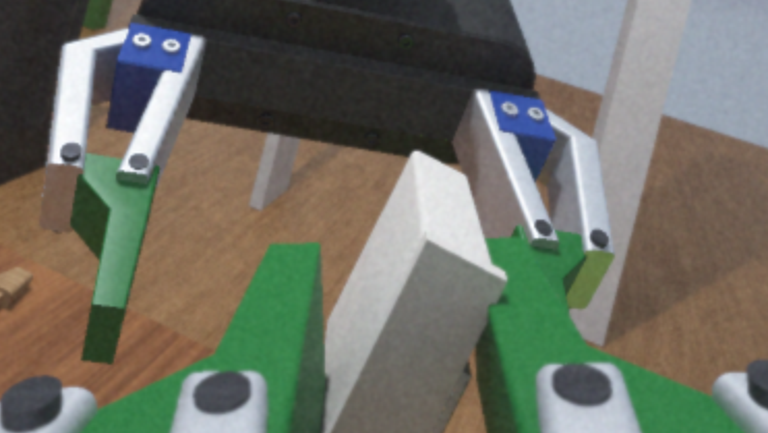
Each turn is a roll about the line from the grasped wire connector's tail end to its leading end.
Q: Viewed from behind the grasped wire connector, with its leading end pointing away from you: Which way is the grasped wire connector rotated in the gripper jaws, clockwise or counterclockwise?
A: Clockwise
